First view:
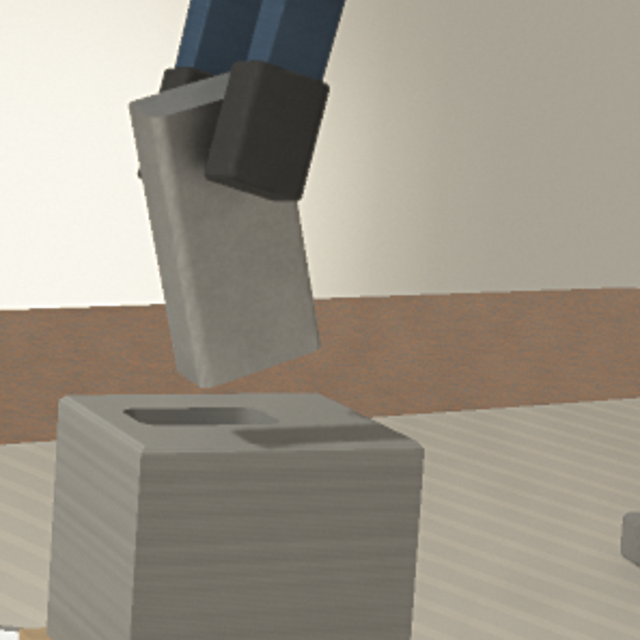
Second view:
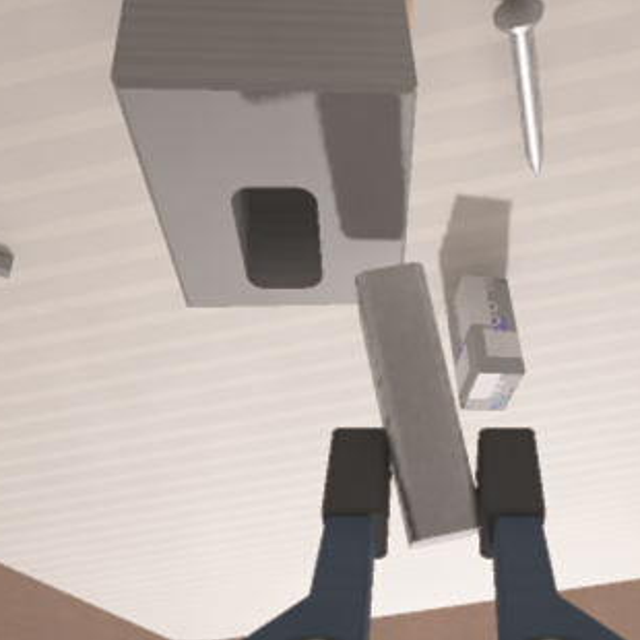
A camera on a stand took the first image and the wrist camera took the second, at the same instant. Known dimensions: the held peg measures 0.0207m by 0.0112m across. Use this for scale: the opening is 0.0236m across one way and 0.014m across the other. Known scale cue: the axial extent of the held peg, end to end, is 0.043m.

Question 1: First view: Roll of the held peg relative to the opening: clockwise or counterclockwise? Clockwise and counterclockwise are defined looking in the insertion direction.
Counterclockwise

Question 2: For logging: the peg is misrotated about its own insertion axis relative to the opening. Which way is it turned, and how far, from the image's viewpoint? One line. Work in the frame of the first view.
counterclockwise 4.4 degrees

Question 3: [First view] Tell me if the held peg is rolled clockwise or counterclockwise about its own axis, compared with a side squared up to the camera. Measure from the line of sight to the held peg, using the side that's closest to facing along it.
Counterclockwise

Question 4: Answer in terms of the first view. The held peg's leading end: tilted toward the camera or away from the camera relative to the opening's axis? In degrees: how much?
14.2 degrees away

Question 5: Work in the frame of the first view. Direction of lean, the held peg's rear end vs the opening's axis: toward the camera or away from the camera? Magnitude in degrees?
14.2 degrees toward

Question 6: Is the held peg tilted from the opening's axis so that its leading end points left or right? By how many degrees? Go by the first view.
12.6 degrees right

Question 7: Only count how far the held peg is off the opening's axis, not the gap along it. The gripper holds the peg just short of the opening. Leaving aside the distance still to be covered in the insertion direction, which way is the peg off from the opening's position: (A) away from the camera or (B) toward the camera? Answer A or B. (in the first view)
B

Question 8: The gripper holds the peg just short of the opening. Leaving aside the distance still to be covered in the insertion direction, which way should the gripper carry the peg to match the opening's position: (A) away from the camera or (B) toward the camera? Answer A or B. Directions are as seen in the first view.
A
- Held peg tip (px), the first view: (249, 358)
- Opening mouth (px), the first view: (201, 416)
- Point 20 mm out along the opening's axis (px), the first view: (208, 291)
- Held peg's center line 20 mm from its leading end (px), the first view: (228, 236)
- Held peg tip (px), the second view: (389, 294)
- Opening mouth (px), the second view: (280, 242)
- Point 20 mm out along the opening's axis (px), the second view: (280, 332)
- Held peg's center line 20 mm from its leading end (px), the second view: (414, 405)
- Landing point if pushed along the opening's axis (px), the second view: (384, 239)
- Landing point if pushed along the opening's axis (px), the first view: (244, 439)
